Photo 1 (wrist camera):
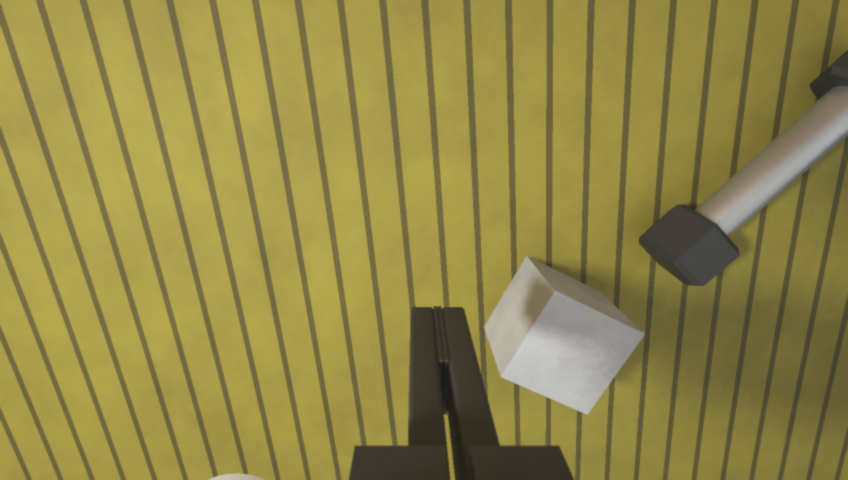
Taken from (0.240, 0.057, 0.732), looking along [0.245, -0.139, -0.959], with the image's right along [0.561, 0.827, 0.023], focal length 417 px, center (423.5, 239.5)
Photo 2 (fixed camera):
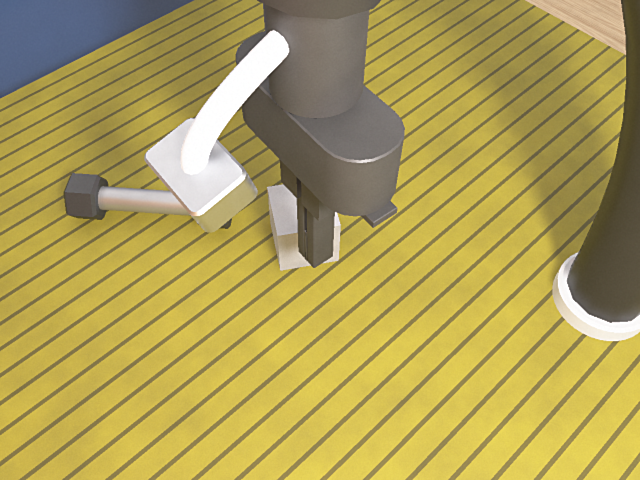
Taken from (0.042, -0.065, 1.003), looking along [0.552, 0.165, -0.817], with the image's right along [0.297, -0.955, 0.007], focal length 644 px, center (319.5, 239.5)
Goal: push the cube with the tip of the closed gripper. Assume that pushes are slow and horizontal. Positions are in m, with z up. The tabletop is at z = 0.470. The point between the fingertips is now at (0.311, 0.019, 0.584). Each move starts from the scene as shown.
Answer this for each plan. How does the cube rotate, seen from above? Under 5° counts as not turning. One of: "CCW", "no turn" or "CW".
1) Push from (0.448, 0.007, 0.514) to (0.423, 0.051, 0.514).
CCW
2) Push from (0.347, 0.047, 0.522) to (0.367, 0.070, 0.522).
CW
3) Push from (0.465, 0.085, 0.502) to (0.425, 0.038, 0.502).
CW
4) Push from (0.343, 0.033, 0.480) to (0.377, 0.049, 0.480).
no turn
